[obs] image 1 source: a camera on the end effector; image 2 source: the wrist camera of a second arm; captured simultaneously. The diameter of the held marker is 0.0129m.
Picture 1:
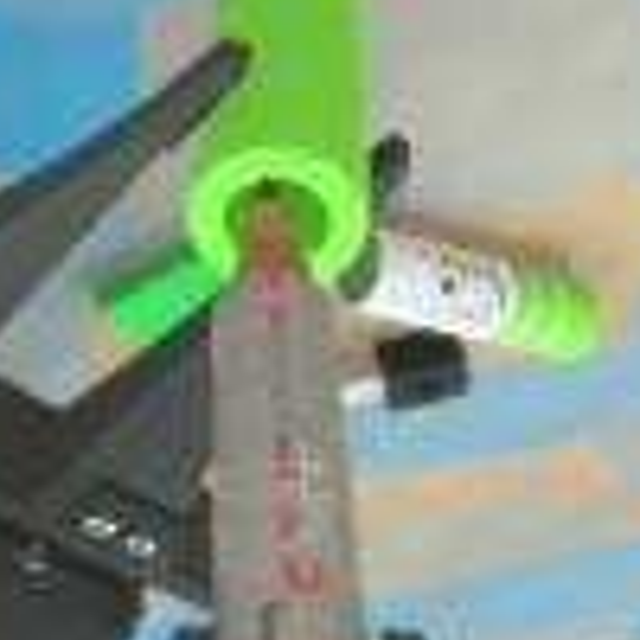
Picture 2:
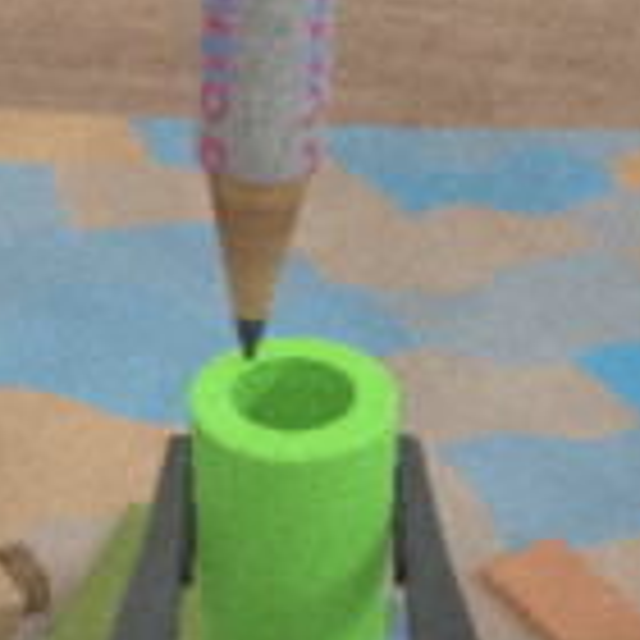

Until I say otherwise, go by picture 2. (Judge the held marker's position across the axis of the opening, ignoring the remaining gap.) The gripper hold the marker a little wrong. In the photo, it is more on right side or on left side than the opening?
Left side
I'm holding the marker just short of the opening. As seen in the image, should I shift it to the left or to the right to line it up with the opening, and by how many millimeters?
To the right, 4.7 mm
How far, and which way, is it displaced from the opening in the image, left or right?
4.7 mm left
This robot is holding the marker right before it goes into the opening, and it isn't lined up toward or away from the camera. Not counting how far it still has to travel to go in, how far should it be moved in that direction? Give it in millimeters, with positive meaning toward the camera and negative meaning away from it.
+5.2 mm
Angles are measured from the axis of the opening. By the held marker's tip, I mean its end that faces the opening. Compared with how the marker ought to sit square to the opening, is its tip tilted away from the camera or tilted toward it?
Toward it
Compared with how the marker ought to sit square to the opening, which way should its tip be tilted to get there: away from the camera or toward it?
Away from the camera
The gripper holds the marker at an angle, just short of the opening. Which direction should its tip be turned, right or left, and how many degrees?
Right, 3 degrees
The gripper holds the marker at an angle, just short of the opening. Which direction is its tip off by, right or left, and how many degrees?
Left, 3 degrees
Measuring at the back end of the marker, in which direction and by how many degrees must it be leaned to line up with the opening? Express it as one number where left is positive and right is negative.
+3°
